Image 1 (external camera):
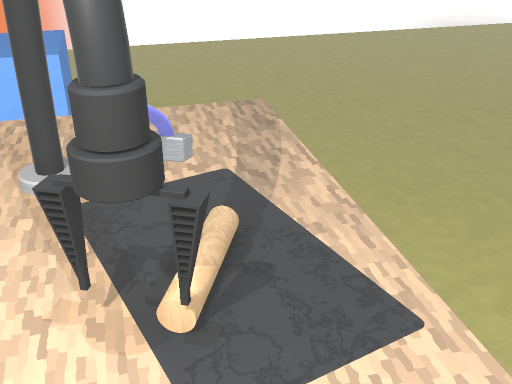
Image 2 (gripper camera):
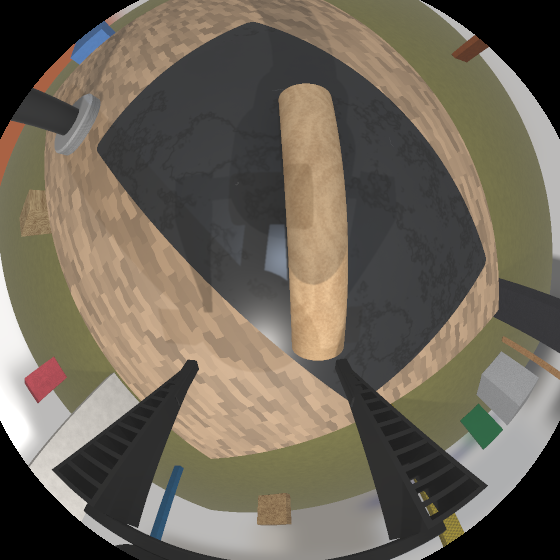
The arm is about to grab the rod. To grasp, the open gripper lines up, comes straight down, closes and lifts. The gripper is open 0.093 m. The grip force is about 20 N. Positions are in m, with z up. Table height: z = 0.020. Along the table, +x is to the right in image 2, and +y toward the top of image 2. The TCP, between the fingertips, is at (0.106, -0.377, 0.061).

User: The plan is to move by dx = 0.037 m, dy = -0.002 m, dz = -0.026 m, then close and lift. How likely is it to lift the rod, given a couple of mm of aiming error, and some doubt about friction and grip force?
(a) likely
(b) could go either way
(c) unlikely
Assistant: c

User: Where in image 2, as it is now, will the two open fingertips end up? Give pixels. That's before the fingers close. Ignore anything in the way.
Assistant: (254, 350) and (368, 343)

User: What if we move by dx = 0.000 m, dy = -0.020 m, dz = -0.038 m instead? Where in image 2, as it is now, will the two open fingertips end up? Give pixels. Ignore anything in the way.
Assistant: (216, 357) and (321, 356)

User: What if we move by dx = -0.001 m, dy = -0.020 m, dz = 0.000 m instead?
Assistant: (202, 385) and (330, 385)
